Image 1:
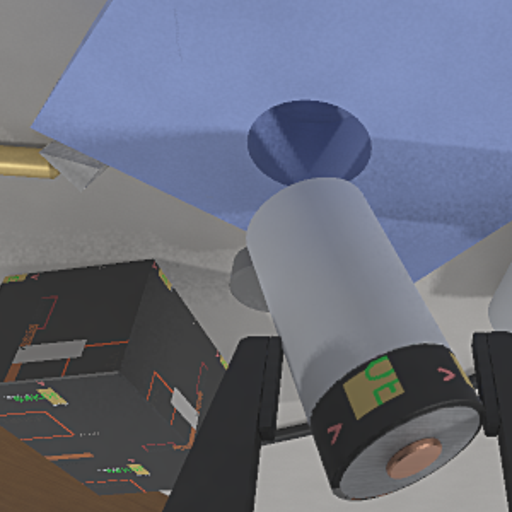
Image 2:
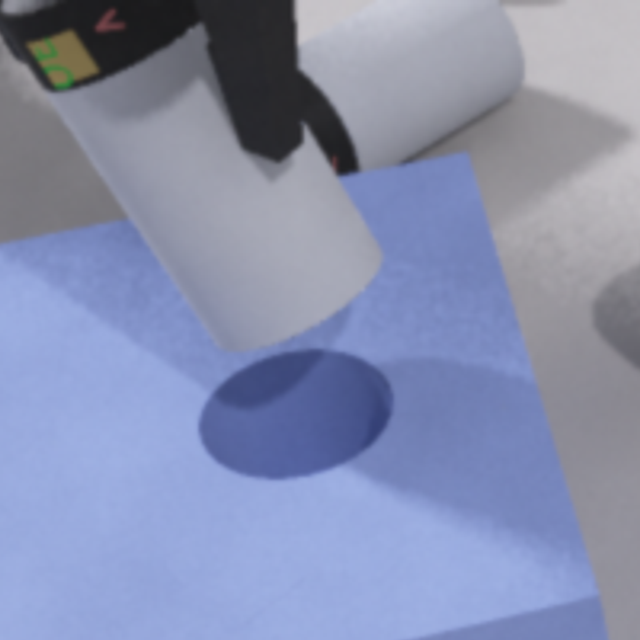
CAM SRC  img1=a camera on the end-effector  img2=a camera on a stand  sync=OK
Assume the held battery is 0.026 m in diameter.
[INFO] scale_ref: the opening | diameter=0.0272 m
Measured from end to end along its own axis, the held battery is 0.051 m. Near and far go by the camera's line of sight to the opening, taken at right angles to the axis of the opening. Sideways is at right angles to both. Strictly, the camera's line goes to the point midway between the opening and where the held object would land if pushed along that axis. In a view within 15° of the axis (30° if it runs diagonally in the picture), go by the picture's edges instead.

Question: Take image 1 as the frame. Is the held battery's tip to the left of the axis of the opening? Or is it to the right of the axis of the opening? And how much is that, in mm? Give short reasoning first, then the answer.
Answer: Leading end at [307, 223], opening at [309, 148]
Gap along the axis ≈ 15.9 mm
Pushed straight in, it lands at [312, 169]
Its miss has a component of 4.9 px to the right
Scale that way ≈ 4.51 px/mm
Offset = 4.9 / 4.51 = 1.1 mm
Answer: 1.1 mm right

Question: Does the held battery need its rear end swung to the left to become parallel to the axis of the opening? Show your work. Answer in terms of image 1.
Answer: Leading end at [307, 223]
50 mm back along its center line: [412, 454]
If it were straight, that would be at [282, 487]
The difference has a component of 125.9 px to the right
At about 6.64 px/mm, that's 125.9 / 6.64 = 19.0 mm
Its rear end leans asin(19.0 / 50) = 22° that way, so its leading end points to the left
Answer: Yes

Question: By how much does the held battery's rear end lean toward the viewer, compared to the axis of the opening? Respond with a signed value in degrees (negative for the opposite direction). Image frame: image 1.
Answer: 5

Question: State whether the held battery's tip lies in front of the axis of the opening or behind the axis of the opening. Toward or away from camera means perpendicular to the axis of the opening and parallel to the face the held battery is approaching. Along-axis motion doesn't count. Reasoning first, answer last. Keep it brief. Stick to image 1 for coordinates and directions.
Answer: Image 1: leading end at [307, 223], opening at [309, 148]
Image 2: leading end at [300, 298], opening at [296, 412]
Let g be the gap along the axis, d the offset away from image 1's camera, and s the offset to the right in image 1
s ≈ 1.1 mm
In image 1 it looks 15.7 mm out along the axis: 0.7 g + 0.72 d = 15.7
In image 2 it looks 5.2 mm across the axis (right is positive): 0.88 d - 0.48 s = 5.2
Solving: g = 15.7 mm, d = 6.5 mm
Answer: Behind
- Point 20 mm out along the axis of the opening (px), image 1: [302, 218]
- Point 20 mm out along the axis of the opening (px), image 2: [260, 301]
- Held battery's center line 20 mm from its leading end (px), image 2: [219, 172]
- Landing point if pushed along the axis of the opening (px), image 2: [326, 385]
